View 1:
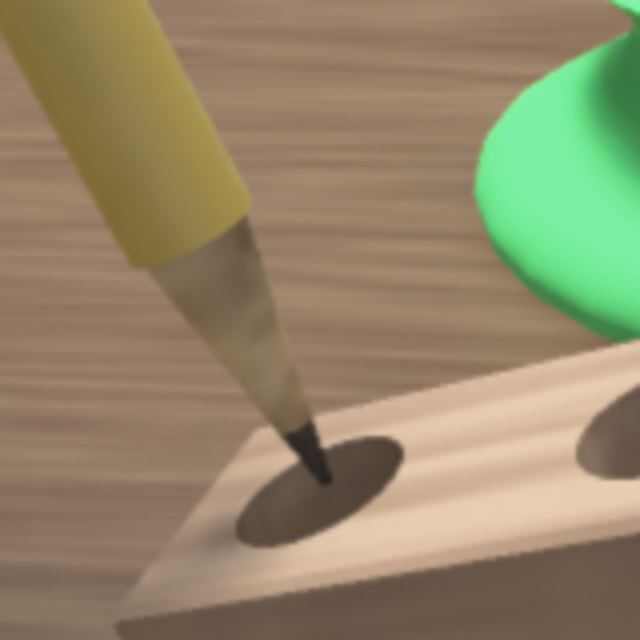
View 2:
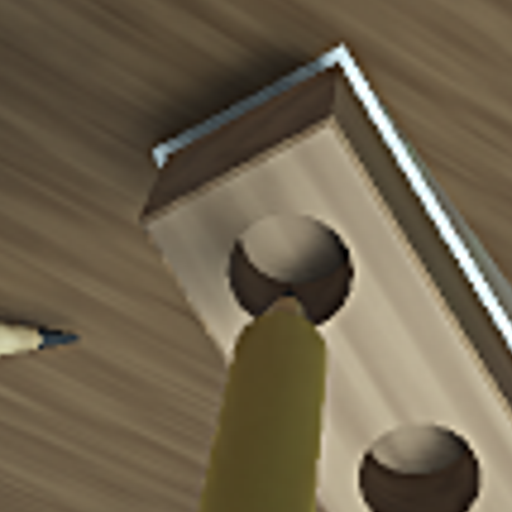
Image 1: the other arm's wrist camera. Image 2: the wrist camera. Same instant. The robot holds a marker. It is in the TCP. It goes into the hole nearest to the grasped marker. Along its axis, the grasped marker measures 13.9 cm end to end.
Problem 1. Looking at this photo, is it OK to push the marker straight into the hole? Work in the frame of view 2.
No. Move the marker 2.7 mm nearer to the camera. Then guide it straight in.
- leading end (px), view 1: (326, 482)
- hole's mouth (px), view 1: (319, 490)
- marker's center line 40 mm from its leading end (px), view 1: (117, 98)
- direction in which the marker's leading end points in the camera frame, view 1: [0.44, 0.85, 0.31]
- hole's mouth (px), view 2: (290, 272)
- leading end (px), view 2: (290, 293)
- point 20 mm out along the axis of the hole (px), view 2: (283, 316)
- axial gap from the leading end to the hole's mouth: 1.3 mm
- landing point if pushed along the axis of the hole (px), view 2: (290, 290)
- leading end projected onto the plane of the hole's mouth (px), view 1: (333, 494)

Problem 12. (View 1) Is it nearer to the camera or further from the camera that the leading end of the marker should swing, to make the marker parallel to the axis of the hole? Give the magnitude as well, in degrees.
0°

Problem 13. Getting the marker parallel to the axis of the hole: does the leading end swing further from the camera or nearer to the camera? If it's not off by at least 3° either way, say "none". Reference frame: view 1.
none

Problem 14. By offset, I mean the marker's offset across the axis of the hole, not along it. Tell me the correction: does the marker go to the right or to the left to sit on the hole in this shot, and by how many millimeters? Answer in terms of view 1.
To the left, 0.9 millimeters
